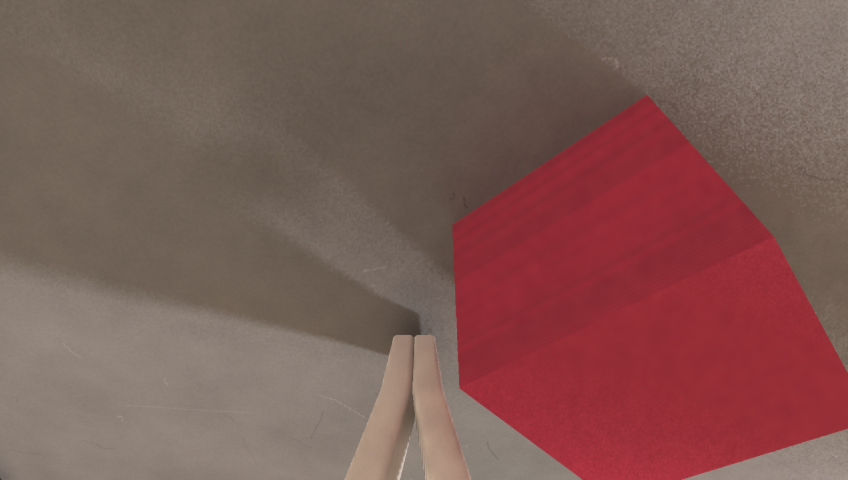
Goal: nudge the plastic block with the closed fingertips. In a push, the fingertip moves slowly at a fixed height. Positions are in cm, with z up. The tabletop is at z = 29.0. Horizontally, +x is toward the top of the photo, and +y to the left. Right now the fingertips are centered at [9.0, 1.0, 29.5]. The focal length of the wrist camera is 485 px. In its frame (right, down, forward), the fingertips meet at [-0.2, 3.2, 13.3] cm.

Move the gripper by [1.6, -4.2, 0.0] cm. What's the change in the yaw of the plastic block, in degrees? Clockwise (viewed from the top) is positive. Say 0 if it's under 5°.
-33
